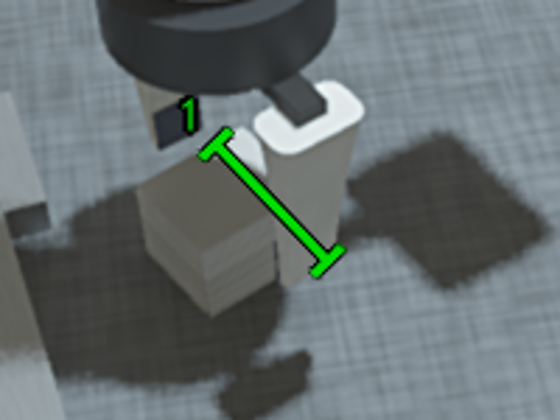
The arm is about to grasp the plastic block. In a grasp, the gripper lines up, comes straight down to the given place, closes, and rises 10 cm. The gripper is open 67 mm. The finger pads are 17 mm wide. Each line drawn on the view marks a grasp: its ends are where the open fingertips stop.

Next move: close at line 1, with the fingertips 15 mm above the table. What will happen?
It's held firmly, and lifts cleanly.
